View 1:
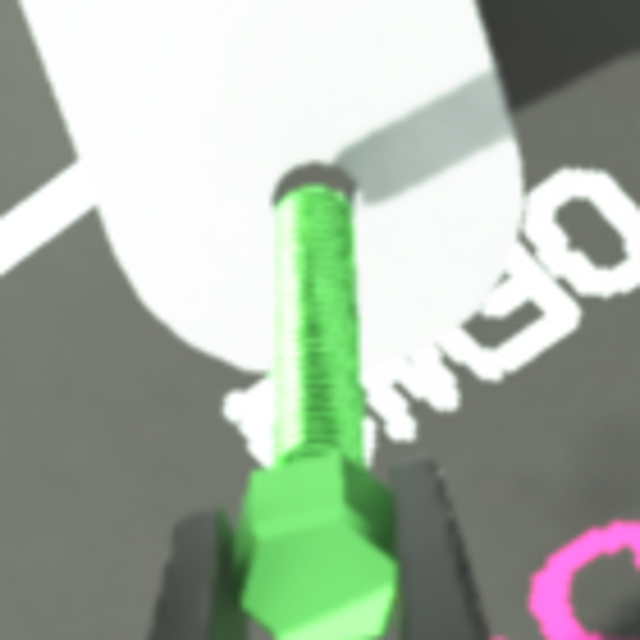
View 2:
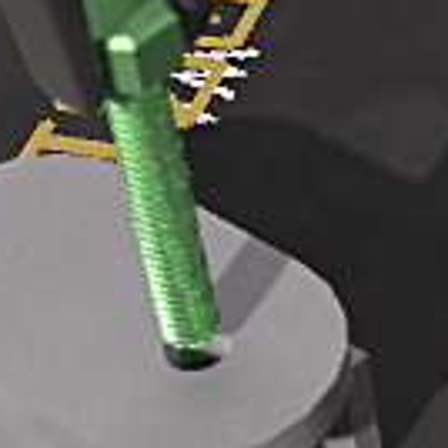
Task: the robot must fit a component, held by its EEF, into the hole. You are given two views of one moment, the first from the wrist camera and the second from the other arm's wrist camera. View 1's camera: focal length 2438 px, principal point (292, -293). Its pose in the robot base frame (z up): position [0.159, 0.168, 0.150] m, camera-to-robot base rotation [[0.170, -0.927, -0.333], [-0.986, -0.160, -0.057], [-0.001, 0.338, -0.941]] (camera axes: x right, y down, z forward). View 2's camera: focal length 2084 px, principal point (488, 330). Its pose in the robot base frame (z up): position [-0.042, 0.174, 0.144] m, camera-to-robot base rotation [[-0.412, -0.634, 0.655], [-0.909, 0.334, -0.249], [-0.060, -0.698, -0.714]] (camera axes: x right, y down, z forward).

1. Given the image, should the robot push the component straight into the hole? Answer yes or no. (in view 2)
Yes. It's lined up and straight, so slide it straight in.
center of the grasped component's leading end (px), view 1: (315, 221)
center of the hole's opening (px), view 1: (315, 200)
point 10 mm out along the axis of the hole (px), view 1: (316, 292)
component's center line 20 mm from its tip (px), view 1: (317, 423)
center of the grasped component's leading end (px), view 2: (192, 328)
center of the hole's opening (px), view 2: (196, 347)
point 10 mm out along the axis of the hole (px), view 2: (176, 261)
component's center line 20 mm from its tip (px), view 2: (148, 144)
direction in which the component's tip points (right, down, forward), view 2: [0.07, 0.70, 0.71]
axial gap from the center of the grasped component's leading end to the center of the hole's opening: 2 mm
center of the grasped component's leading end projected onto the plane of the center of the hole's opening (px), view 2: (196, 347)
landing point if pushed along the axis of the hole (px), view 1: (315, 201)
